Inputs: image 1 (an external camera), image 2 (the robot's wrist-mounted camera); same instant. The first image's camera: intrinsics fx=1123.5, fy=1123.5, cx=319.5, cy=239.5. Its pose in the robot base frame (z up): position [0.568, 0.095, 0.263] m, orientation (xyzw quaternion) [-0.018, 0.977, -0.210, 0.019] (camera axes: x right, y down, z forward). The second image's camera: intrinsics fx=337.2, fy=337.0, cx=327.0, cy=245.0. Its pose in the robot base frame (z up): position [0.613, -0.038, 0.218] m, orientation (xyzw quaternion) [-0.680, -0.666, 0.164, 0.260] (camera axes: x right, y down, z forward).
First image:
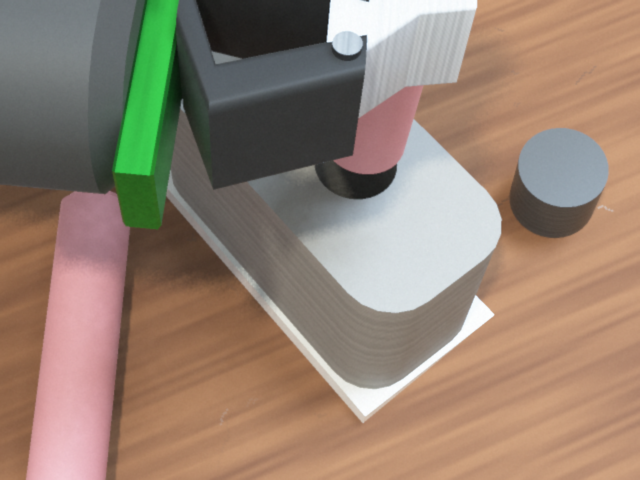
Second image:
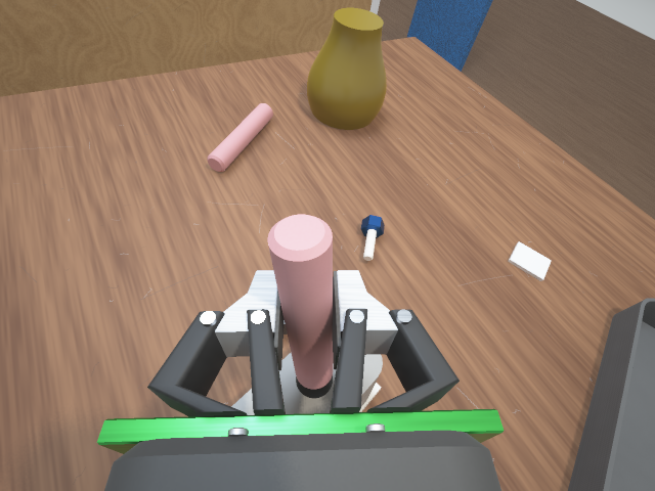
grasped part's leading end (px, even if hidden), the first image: (362, 145)
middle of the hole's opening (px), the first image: (355, 163)
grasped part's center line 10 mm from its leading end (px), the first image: (369, 116)
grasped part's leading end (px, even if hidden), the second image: (314, 371)
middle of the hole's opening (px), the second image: (314, 378)
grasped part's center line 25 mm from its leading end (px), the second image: (311, 348)
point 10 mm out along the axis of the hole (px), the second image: (314, 371)
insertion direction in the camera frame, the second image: [-0.05, 0.64, 0.77]
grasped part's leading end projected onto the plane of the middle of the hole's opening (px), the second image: (314, 376)
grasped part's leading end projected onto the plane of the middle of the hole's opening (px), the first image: (359, 163)

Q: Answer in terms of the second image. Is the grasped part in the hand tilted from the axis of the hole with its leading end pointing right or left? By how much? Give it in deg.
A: 4 degrees right

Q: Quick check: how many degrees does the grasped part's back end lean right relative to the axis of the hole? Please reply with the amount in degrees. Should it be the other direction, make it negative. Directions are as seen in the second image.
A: -4

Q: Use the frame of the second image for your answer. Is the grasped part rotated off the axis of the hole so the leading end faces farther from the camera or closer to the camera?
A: closer

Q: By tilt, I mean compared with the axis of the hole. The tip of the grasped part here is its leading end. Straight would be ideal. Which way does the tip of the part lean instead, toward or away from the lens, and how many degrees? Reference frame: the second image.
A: Toward the lens, 3°

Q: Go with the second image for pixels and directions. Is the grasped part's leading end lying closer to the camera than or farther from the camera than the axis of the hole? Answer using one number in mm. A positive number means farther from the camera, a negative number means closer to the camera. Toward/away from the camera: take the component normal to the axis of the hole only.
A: 0.8

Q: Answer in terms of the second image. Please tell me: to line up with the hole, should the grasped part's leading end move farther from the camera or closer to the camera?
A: closer

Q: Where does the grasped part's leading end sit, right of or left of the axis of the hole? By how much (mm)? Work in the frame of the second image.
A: 0.1 mm left
